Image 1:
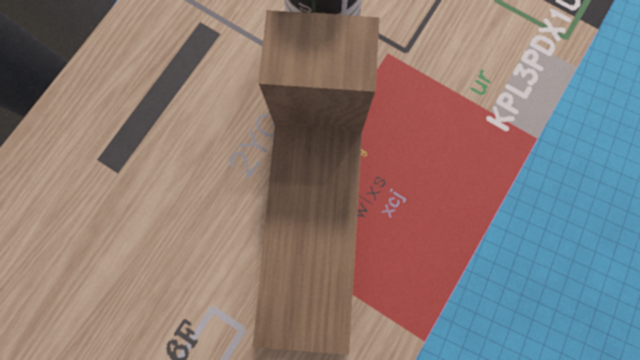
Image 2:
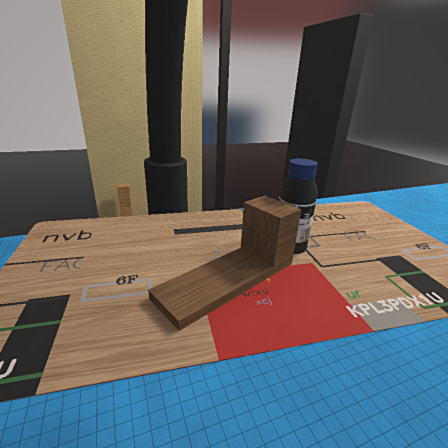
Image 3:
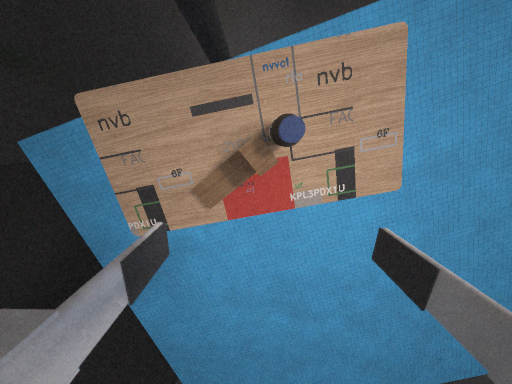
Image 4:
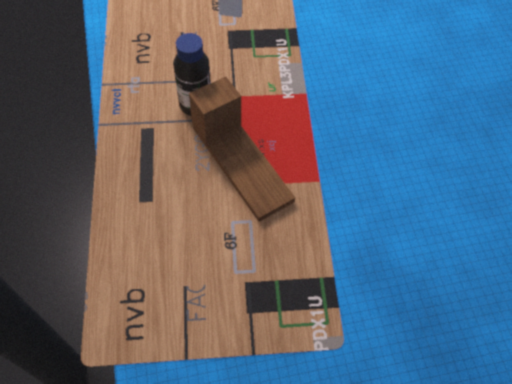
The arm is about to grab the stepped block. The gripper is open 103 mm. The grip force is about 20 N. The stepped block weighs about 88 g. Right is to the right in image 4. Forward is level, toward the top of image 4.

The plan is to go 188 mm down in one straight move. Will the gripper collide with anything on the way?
No.
